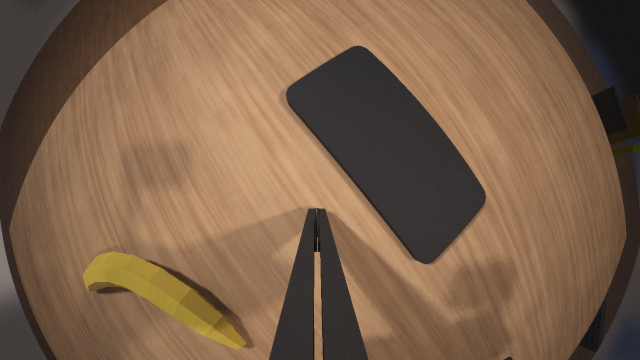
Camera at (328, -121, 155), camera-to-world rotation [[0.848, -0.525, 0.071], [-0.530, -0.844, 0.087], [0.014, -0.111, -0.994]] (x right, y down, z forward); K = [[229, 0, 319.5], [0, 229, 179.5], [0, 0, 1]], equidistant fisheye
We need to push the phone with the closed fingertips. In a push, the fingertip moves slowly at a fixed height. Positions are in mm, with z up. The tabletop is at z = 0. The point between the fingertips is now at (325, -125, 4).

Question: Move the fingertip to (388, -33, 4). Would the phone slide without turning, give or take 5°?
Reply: No
